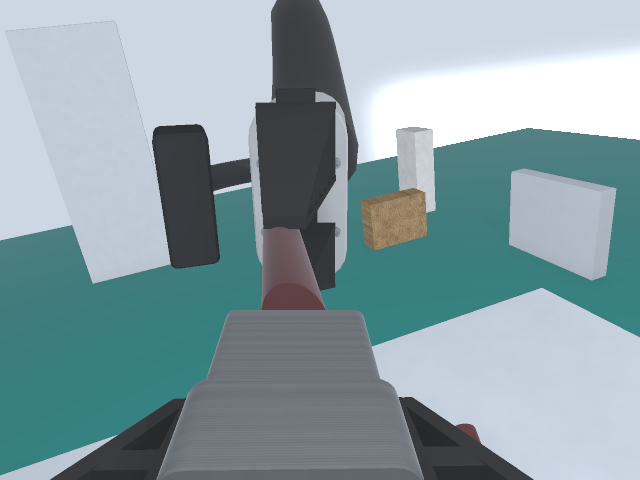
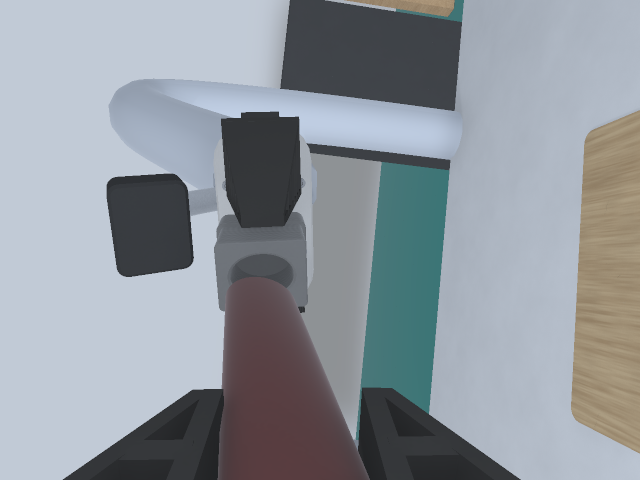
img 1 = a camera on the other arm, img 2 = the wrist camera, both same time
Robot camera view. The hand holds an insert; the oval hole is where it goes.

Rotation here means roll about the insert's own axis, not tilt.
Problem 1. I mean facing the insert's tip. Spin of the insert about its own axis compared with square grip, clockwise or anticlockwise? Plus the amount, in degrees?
22 deg anticlockwise
